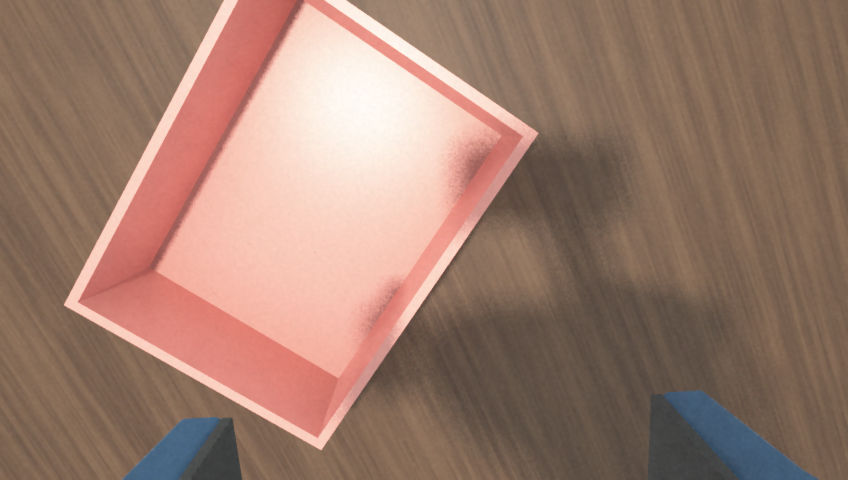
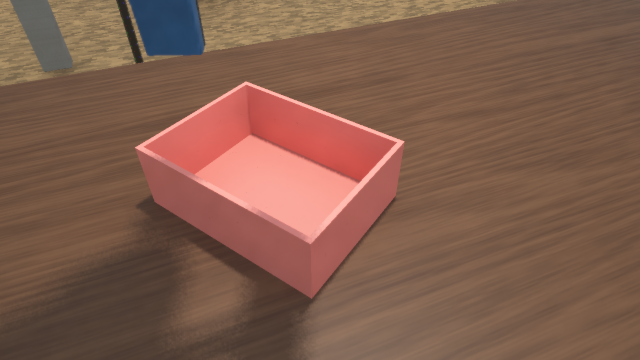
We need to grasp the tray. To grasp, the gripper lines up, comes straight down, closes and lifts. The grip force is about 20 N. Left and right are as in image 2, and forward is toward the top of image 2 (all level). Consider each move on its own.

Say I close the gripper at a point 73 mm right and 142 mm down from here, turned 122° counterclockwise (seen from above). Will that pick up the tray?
No

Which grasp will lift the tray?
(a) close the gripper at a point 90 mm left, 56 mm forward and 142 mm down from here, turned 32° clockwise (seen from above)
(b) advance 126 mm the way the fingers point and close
(b)

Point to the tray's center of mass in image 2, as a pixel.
(274, 180)

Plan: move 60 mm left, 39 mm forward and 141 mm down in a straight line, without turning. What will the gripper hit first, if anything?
The tray

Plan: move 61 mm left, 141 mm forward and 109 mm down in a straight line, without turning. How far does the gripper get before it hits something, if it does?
All the way

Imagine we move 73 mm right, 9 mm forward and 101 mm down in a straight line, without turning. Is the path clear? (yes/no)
yes

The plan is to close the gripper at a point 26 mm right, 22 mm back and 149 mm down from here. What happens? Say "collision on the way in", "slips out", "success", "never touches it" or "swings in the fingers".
success

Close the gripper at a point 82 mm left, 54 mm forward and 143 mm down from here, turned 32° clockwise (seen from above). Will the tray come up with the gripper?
No

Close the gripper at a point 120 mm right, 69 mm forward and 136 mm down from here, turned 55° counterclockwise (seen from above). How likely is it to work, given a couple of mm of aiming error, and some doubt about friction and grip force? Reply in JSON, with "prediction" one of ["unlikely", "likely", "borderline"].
{"prediction": "unlikely"}
